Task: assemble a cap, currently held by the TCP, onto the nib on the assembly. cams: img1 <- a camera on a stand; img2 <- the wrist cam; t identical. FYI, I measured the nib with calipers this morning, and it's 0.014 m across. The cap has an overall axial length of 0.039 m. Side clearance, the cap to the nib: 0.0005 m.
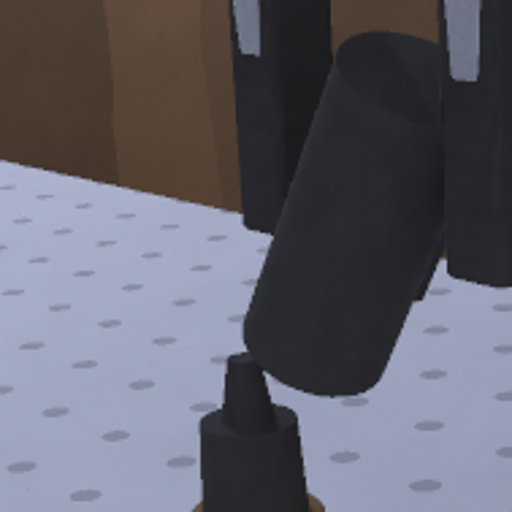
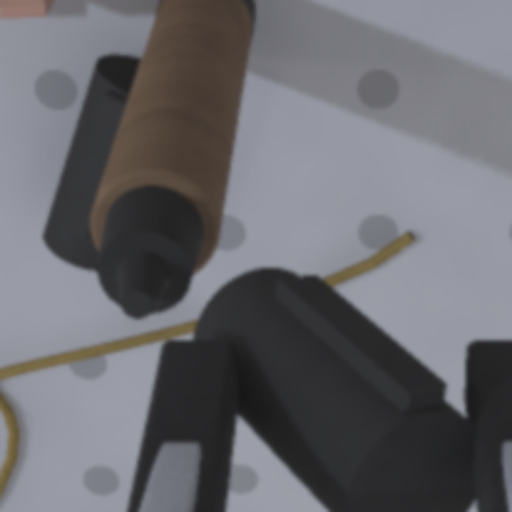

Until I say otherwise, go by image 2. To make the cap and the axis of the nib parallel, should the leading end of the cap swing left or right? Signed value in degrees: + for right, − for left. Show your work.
Leading end at [256, 331]
30 mm back along its center line: [375, 445]
If it were straight, that would be at [241, 473]
The difference has a component of 129.0 px right
At about 9.03 px/mm, that's 129.0 / 9.03 = 14.3 mm
Its rear end leans asin(14.3 / 30) = 28° that way, so its leading end points left
So: 28

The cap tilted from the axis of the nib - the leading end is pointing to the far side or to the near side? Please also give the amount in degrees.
Far side, 8°
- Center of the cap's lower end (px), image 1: [313, 347]
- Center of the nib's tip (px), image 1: [243, 357]
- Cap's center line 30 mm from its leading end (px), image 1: [390, 145]
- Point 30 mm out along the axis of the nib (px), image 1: [224, 124]
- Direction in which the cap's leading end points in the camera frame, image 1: [-0.26, 0.75, 0.61]
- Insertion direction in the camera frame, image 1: [0.08, 0.96, 0.28]
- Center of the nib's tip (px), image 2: [136, 305]
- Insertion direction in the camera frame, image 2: [-0.03, -0.51, 0.86]
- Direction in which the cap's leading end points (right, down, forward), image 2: [-0.52, -0.42, 0.74]
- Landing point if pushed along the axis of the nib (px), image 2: [258, 312]
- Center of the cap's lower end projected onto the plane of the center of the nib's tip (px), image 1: [315, 385]
